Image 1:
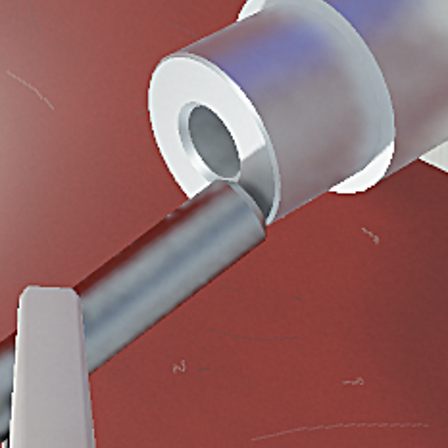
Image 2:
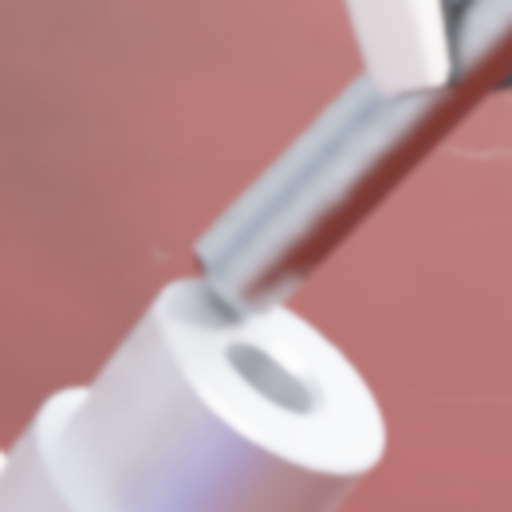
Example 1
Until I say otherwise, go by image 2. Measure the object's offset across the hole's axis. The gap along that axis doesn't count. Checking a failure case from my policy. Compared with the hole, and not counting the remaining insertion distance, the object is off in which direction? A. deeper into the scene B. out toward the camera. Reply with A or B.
A

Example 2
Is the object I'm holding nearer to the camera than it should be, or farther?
It's farther than it should be.

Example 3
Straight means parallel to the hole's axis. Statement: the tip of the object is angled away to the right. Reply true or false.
false

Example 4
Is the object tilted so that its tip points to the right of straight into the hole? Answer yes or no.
no

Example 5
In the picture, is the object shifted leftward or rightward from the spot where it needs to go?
It's shifted leftward.

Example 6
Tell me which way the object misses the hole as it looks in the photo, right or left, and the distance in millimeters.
Left, 7.3 millimeters

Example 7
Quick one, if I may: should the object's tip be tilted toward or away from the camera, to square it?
Away

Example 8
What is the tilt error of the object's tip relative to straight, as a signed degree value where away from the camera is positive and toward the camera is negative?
-17°
